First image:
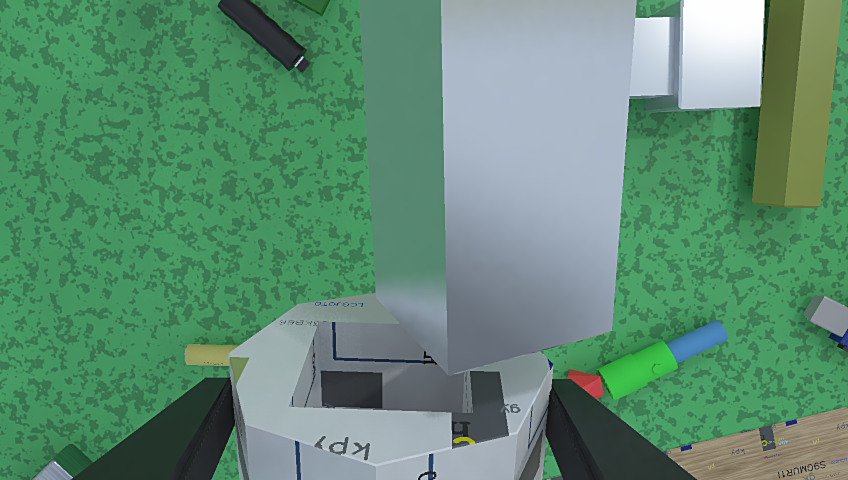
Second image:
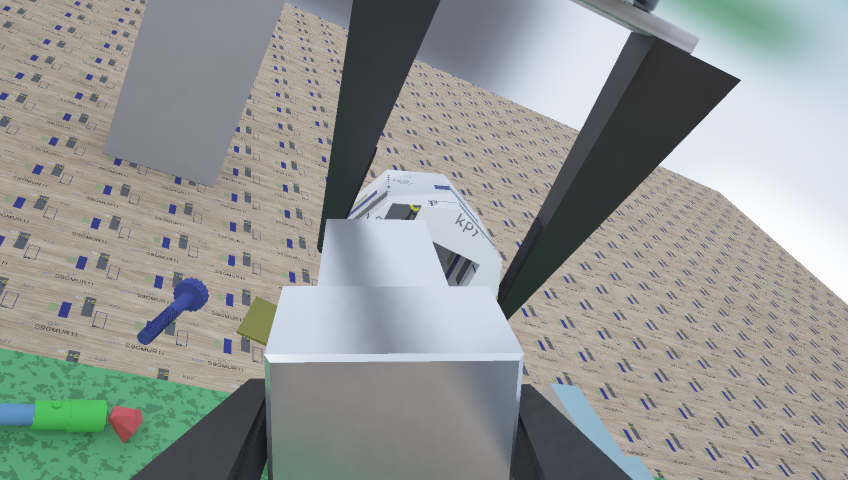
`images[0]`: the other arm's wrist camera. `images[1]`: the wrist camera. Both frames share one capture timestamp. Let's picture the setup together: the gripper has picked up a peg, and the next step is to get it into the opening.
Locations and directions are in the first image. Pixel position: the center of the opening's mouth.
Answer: x=387, y=362

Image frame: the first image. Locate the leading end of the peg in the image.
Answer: x=486, y=316

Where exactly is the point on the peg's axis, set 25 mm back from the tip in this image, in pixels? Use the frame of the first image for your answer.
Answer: x=487, y=189

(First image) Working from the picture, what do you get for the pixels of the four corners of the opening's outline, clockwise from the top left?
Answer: x=318, y=321, x=466, y=326, x=472, y=413, x=288, y=406

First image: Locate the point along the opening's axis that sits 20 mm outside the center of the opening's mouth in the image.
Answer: x=387, y=269

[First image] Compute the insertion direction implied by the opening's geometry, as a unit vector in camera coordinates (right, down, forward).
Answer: [-0.02, 0.94, 0.35]

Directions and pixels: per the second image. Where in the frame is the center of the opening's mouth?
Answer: x=418, y=283

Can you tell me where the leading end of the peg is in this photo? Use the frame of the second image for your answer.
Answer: x=374, y=264

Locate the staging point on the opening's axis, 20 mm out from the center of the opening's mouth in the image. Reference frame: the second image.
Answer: x=421, y=303

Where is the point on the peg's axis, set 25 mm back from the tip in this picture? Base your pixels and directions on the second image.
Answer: x=377, y=291

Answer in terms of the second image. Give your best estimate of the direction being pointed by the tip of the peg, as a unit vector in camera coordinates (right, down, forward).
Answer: [-0.09, -0.29, 0.95]

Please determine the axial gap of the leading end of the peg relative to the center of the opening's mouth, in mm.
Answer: 12

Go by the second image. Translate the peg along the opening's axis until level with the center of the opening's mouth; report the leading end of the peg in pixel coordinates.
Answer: x=375, y=254

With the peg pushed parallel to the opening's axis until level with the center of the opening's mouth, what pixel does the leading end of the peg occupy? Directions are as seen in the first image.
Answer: x=483, y=372

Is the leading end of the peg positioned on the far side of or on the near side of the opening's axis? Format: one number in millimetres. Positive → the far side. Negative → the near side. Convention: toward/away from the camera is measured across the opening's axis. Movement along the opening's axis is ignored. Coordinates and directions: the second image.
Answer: -12

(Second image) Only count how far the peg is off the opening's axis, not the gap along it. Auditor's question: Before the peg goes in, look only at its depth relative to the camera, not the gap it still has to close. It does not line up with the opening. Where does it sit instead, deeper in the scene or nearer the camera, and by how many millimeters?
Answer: Nearer the camera, 12 mm

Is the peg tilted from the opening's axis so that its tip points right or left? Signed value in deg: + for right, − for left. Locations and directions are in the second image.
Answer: -2

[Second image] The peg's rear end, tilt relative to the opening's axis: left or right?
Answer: Right

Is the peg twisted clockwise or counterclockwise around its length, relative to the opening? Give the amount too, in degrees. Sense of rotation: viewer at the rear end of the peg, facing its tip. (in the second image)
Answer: 26° counterclockwise

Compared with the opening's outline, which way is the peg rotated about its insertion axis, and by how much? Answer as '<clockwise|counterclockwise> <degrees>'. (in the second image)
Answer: counterclockwise 26

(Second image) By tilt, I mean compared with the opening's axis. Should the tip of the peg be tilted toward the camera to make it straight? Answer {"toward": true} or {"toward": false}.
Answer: {"toward": false}

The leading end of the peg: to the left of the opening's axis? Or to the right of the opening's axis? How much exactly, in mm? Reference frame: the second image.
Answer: 15 mm left
